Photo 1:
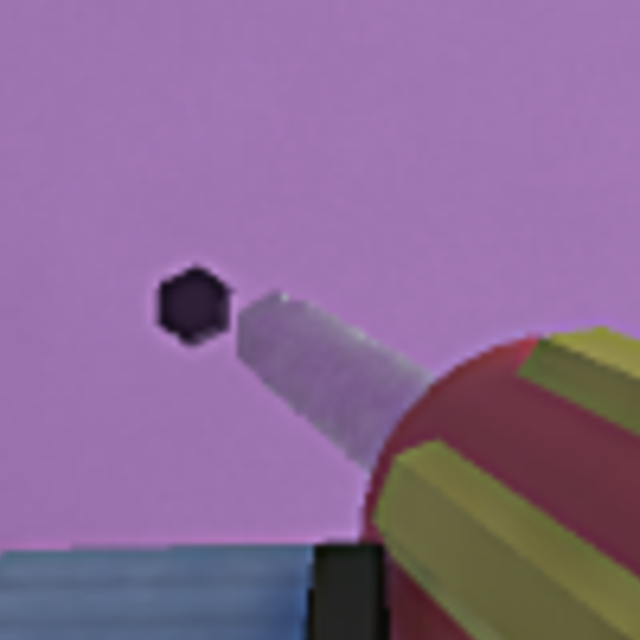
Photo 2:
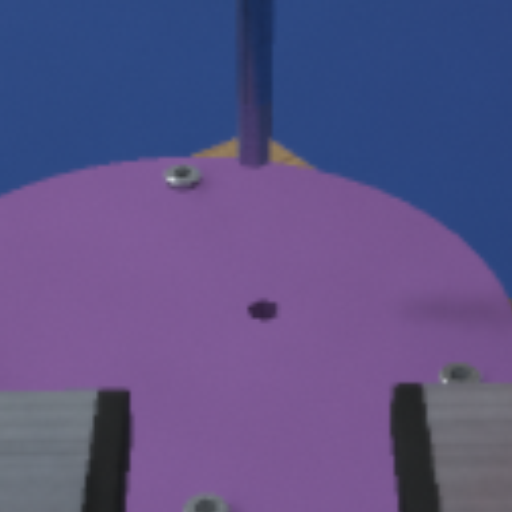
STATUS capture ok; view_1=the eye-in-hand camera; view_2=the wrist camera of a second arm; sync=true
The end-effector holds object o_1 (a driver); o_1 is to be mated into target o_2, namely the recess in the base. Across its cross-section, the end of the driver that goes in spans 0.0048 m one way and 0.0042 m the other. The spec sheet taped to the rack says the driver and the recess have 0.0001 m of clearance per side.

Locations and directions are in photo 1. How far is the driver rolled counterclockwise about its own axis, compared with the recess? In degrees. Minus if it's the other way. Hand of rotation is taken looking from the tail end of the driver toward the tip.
6

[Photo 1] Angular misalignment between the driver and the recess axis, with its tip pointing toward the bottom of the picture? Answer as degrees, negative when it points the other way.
0

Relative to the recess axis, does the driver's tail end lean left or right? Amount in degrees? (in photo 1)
0°

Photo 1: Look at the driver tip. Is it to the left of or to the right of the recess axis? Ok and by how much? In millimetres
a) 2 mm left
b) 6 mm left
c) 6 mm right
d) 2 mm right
d
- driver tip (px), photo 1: [275, 334]
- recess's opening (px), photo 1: [194, 306]
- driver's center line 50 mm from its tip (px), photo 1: [402, 424]
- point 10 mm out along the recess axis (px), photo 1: [208, 317]
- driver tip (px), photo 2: [253, 160]
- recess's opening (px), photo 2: [264, 310]
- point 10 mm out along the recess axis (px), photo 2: [264, 253]
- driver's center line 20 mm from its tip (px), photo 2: [254, 30]
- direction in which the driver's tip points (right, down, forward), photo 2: [-0.01, 0.84, 0.55]
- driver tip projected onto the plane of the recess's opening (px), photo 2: [252, 303]
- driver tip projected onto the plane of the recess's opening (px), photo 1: [233, 304]
